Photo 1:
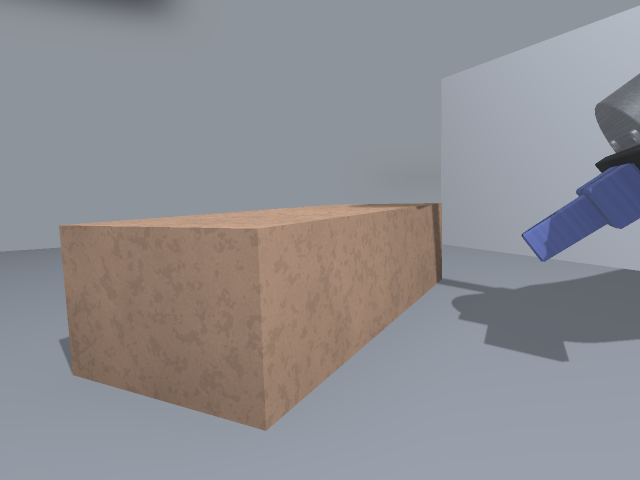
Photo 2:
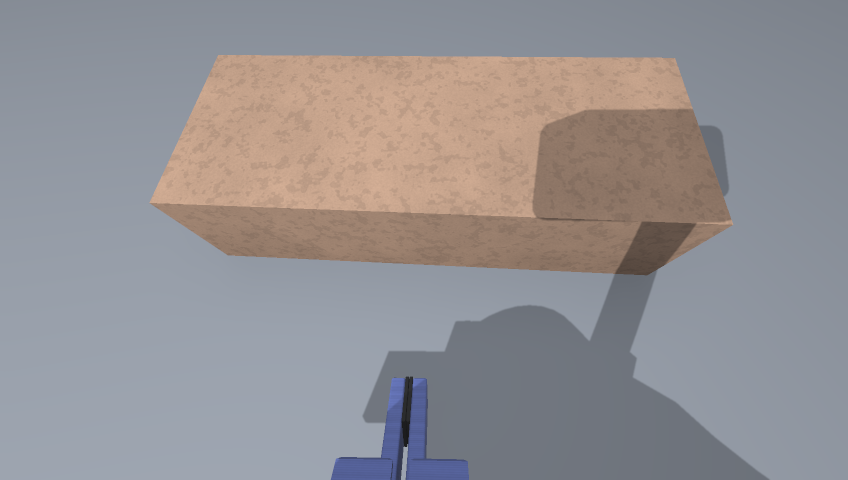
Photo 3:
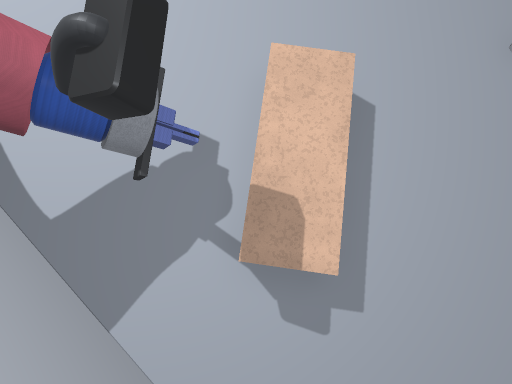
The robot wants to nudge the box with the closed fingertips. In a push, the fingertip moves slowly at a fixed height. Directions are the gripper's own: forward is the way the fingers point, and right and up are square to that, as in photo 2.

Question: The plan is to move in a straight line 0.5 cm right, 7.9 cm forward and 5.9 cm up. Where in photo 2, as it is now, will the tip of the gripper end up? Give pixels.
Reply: (427, 153)

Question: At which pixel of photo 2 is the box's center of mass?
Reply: (432, 164)

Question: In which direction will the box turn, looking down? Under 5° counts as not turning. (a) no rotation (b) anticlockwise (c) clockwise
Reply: a

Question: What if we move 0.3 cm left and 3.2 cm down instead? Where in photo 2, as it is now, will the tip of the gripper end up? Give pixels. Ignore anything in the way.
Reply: (405, 445)

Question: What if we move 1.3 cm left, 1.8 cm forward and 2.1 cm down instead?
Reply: (385, 384)

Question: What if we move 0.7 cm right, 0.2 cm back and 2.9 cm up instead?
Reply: (427, 328)

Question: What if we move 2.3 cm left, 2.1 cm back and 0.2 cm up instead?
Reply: (322, 449)

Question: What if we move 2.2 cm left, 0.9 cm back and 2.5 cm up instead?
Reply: (325, 356)

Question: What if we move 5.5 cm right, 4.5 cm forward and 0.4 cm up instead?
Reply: (542, 295)
